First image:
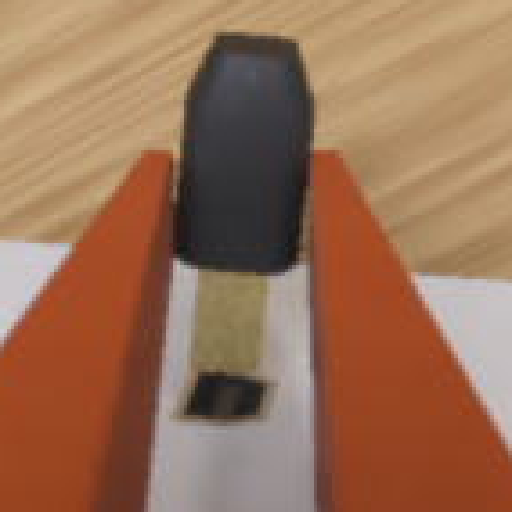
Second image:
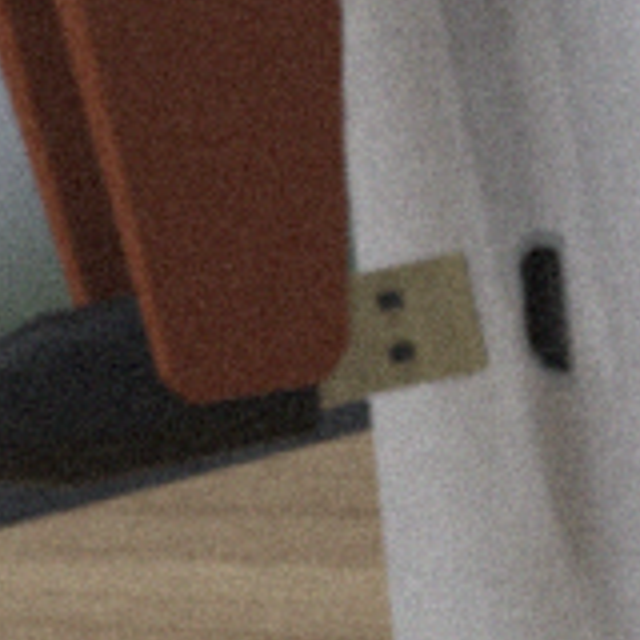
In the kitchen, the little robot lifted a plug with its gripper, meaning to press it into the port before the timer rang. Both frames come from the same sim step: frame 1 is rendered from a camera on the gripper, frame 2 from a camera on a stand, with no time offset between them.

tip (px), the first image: x=225, y=352
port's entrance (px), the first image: x=226, y=396
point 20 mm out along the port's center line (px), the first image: x=223, y=232
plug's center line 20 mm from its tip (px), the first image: x=242, y=179
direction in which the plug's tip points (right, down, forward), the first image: [-0.11, 0.95, 0.31]
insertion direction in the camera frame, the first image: [0.00, 0.93, 0.37]
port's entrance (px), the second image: x=544, y=307
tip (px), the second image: x=466, y=314
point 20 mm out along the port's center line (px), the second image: x=264, y=345
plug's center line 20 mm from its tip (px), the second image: x=178, y=376
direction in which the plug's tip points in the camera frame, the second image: [0.95, -0.17, 0.26]
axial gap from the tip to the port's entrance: 5.7 mm
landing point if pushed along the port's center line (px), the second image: x=544, y=303
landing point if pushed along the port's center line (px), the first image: x=225, y=397
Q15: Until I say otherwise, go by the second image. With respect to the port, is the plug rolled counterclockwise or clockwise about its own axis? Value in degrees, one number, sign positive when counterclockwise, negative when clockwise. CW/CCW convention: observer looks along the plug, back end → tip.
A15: 10
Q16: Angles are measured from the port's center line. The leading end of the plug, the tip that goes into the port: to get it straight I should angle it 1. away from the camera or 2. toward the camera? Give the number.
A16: 1
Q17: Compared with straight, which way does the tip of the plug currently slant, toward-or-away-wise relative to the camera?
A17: Toward the camera
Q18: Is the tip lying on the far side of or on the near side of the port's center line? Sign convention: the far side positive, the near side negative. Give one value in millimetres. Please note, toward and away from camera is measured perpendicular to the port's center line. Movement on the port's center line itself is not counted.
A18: -0.1
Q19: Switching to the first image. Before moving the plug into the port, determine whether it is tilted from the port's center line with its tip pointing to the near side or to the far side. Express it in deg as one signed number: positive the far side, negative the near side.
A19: -4
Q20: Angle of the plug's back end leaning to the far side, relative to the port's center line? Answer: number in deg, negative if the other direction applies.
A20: 4
